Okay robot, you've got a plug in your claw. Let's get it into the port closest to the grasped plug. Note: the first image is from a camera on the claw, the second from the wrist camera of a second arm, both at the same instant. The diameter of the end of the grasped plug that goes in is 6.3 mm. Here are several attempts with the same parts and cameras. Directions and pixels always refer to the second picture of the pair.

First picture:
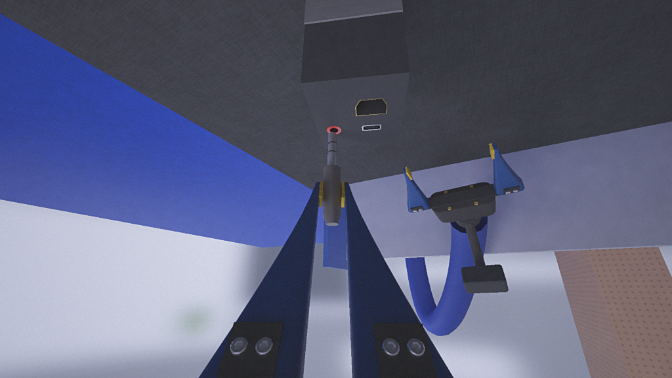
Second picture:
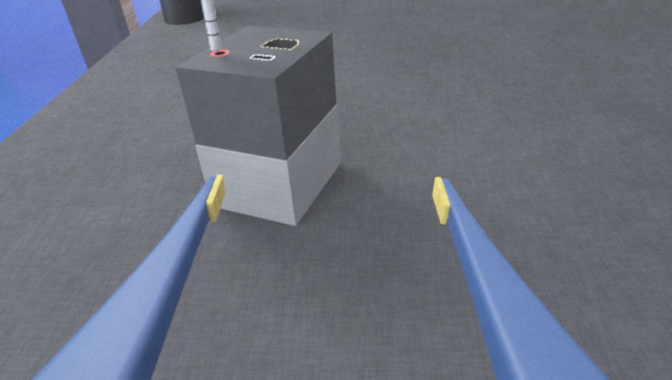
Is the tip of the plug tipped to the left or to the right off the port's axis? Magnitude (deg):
Left, 2°
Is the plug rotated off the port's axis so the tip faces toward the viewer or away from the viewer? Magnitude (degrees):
Toward, 1°
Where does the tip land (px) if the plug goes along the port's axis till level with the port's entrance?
(217, 53)
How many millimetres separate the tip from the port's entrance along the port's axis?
2.0 mm

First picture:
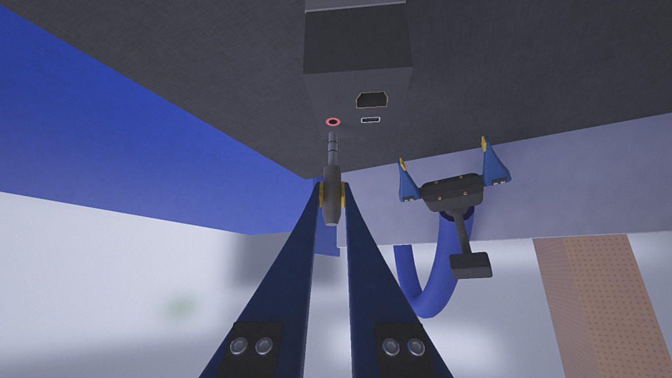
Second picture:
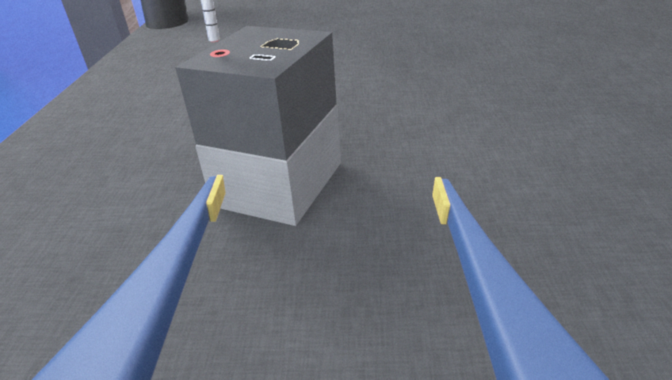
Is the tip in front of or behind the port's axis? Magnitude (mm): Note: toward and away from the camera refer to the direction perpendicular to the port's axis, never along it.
In front, 1.7 mm
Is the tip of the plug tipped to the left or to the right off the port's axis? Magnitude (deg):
Left, 1°
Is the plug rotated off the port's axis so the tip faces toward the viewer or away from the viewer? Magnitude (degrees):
Toward, 2°
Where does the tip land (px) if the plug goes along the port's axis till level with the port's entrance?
(217, 54)
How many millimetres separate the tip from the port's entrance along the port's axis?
7.8 mm
